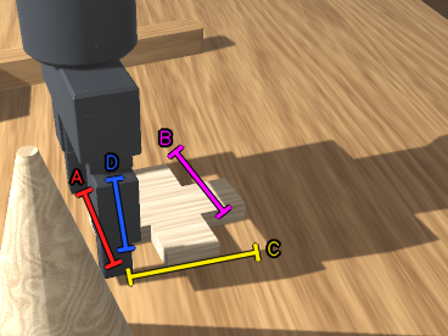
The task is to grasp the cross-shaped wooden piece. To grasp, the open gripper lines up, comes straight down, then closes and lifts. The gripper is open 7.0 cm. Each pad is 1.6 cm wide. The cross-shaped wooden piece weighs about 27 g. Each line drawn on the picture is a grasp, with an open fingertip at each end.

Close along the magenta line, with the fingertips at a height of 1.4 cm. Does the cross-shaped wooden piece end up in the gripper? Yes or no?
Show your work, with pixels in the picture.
Open fingertips: [175, 151] and [223, 212]
Way in: clear.
Between the pads: nothing. They close 0.3 cm short of it.
Answer: No
